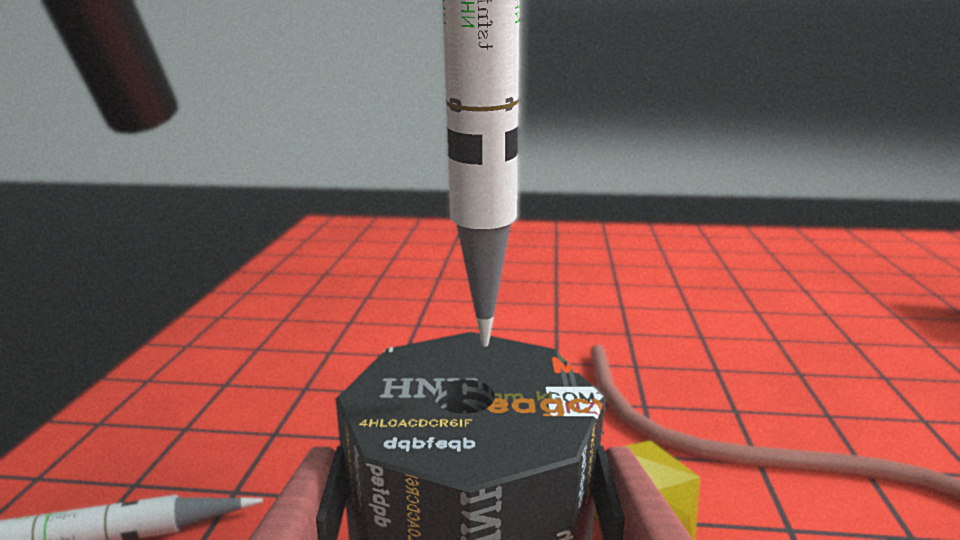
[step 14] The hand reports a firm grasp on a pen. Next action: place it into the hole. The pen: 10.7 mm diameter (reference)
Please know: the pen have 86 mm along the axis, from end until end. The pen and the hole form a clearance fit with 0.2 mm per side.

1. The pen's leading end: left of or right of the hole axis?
Right
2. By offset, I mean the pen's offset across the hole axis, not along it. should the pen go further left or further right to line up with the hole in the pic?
further left
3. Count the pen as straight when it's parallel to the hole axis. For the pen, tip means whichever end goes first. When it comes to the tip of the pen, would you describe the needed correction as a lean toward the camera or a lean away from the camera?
Toward
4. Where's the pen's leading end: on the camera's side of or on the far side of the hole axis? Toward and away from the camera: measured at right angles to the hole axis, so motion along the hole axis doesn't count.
Camera's side
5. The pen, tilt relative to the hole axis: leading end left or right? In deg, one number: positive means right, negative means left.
1
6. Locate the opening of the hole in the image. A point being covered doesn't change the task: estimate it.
[464, 395]
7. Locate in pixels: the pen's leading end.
[485, 344]
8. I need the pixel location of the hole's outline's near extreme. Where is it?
[464, 413]
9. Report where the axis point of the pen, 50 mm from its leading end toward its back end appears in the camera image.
[481, 50]
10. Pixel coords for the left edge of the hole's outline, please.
[434, 395]
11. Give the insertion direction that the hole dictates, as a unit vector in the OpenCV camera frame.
[0.00, 0.90, 0.43]
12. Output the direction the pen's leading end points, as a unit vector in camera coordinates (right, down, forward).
[0.02, 0.88, 0.47]
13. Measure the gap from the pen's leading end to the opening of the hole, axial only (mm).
11.5 mm
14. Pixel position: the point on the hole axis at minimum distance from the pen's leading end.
[464, 341]
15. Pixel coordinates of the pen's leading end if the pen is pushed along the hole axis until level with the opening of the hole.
[484, 399]
